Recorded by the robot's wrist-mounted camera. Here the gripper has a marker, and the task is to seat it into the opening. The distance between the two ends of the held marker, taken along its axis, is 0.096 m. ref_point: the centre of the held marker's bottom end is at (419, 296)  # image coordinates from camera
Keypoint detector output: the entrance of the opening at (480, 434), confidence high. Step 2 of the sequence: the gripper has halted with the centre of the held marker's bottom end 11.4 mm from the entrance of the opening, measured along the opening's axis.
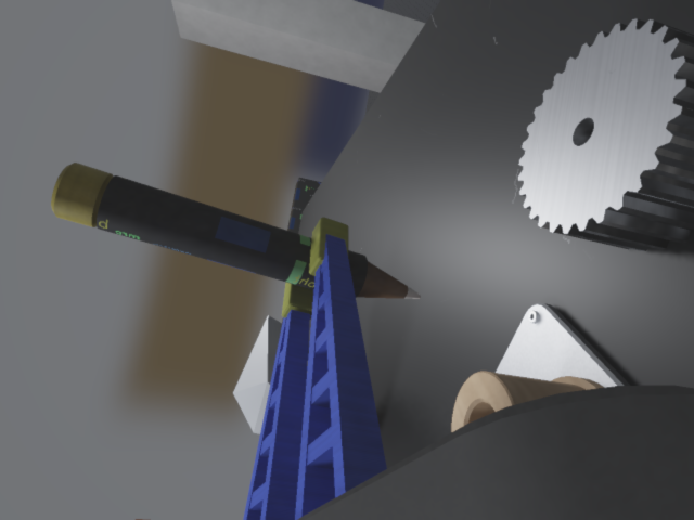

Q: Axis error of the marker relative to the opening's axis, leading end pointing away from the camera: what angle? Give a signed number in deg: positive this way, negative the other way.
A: +8
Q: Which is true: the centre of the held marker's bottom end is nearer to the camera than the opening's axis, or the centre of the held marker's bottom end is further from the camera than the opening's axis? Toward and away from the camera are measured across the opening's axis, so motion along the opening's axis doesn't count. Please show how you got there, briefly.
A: Leading end at (419, 296), opening at (480, 434)
Gap along the axis ≈ 11.4 mm
Pushed straight in, it lands at (454, 303)
Its miss has a component of 36.4 px further from the camera
Scale that way ≈ 1.88 px/mm
Offset = 36.4 / 1.88 = 19.4 mm
So: Further
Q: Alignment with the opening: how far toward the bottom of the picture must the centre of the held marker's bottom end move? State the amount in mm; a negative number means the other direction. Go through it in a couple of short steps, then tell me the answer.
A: Leading end at (419, 296), opening at (480, 434)
Gap along the axis ≈ 11.4 mm
Pushed straight in, it lands at (454, 303)
Its miss has a component of 124.8 px toward the top of the picture
Scale that way ≈ 3.78 px/mm
Offset = 124.8 / 3.78 = 33.0 mm
So: +33.0
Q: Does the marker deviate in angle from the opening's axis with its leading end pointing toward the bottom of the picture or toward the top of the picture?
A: Down
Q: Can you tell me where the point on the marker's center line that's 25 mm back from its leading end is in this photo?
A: (343, 273)
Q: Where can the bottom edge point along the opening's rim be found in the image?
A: (477, 467)
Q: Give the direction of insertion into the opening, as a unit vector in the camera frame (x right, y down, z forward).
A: [0.96, 0.19, 0.19]
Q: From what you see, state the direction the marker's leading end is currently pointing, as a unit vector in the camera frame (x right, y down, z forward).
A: [0.91, 0.29, 0.30]
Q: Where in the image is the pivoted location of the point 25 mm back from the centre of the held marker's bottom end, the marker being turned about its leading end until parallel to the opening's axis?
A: (338, 281)
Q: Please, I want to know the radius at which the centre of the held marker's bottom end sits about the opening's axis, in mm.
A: 38.3
